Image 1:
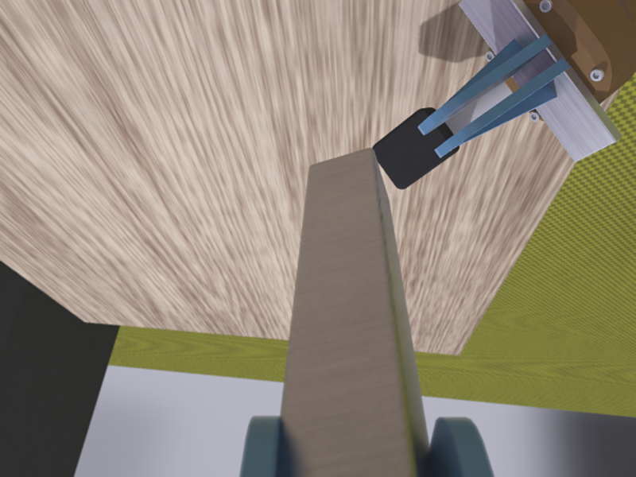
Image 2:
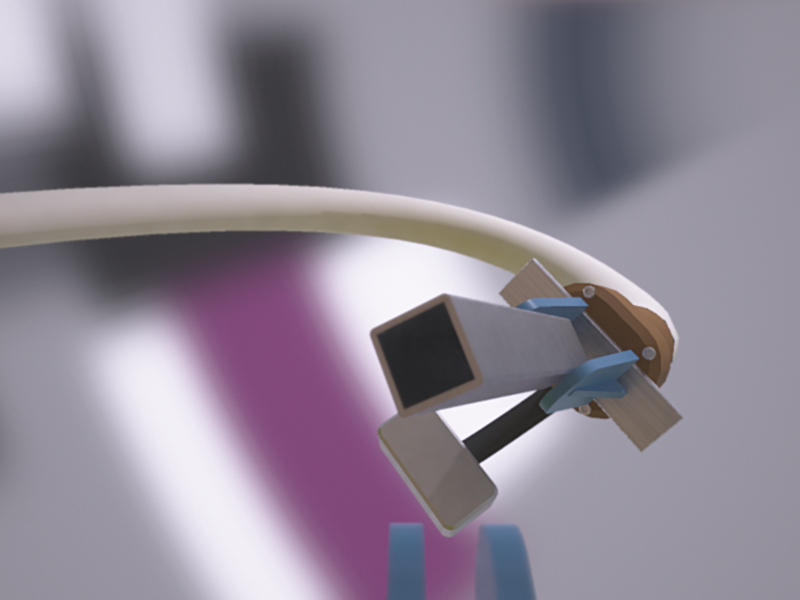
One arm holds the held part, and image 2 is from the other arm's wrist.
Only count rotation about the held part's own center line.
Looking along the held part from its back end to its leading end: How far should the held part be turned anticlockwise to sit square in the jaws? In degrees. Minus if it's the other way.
-19
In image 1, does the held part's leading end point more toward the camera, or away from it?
away
